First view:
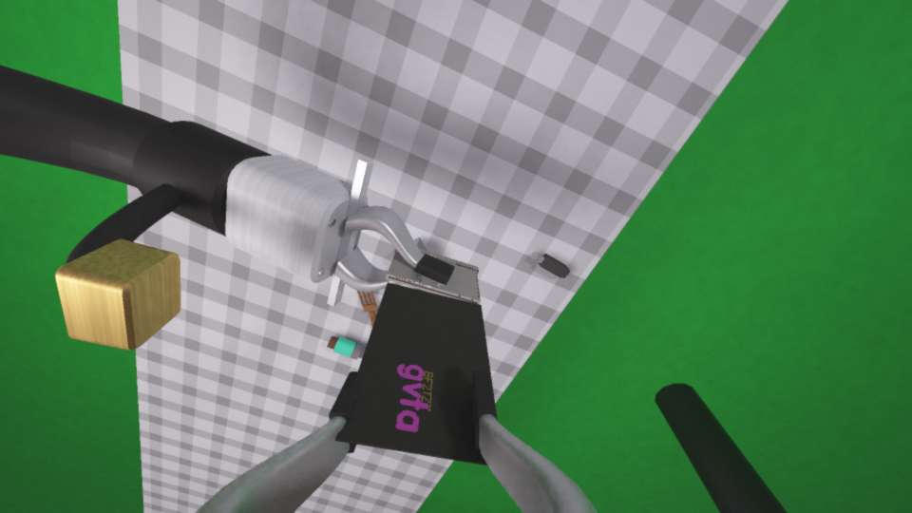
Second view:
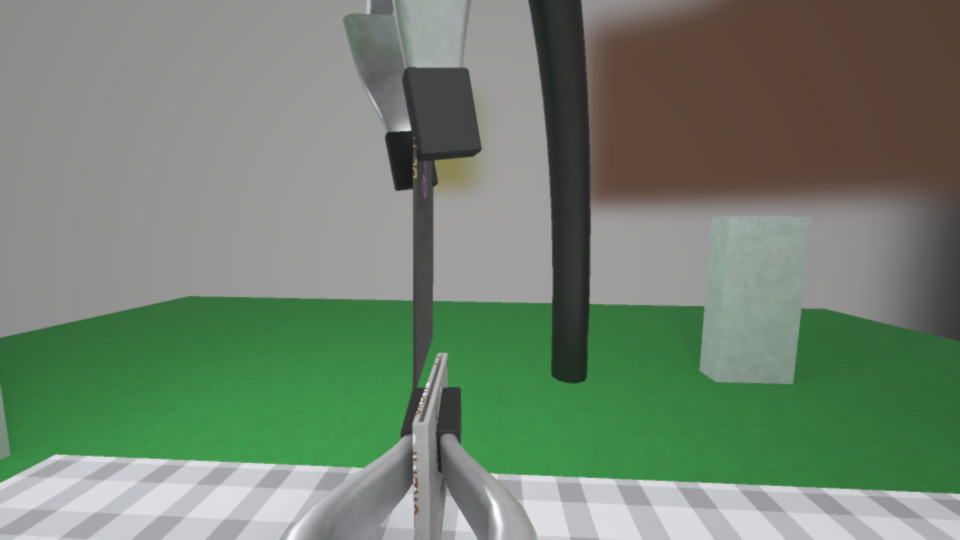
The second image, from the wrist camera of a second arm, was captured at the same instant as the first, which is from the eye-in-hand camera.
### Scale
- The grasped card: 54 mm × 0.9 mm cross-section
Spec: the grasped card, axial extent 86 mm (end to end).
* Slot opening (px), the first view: [433, 290]
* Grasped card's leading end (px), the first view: [435, 294]
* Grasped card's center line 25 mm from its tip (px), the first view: [432, 324]
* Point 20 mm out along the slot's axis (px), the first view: [431, 311]
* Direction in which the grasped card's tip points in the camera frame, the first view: [-0.01, -0.45, 0.89]
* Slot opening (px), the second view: [434, 379]
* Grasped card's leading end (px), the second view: [425, 357]
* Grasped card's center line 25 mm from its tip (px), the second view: [425, 283]
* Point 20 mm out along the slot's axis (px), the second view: [433, 321]
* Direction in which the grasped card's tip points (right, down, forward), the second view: [-0.01, 1.00, 0.03]
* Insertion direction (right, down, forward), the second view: [0.01, 1.00, 0.04]
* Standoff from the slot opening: 8 mm
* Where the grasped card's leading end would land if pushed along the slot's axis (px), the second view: [425, 379]
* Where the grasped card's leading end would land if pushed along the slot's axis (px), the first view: [435, 286]
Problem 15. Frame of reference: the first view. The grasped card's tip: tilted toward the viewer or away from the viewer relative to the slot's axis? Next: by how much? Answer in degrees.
1° toward
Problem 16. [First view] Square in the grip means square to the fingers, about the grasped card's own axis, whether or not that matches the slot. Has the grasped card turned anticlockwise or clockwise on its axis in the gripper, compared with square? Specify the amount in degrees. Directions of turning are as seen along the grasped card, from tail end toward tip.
18° clockwise
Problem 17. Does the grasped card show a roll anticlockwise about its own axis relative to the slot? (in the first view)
Yes
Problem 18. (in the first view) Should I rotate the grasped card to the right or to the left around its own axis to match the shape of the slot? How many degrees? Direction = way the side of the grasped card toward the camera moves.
3° right
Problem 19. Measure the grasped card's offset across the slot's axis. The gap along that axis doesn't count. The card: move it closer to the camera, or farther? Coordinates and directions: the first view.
Farther
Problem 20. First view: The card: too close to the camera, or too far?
Too close
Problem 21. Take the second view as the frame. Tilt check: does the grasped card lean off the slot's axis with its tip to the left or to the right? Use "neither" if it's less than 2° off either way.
neither
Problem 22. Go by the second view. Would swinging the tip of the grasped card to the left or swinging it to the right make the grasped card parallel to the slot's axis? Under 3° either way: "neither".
neither
